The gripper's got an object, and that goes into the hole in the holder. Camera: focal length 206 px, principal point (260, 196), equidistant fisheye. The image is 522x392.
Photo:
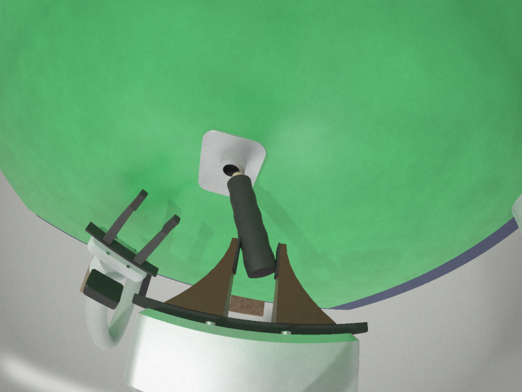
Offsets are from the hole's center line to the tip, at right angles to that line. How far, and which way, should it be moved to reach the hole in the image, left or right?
5.9 mm left
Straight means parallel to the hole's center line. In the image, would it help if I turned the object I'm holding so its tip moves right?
Yes
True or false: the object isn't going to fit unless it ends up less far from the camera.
True
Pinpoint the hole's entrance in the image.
(231, 170)
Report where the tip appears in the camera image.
(237, 175)
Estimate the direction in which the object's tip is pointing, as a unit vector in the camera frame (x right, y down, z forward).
[-0.25, -0.75, 0.61]
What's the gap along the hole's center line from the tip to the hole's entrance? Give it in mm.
1.5 mm
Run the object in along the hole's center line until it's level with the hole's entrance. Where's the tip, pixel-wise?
(237, 174)
